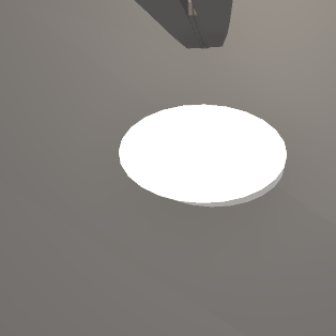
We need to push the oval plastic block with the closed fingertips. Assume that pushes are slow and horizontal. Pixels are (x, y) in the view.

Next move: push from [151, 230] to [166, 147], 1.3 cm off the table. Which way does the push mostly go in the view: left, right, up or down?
up

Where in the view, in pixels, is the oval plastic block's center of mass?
[208, 159]

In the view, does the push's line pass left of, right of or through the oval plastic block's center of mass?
Left of it

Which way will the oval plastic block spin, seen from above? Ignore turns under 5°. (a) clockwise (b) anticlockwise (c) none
a
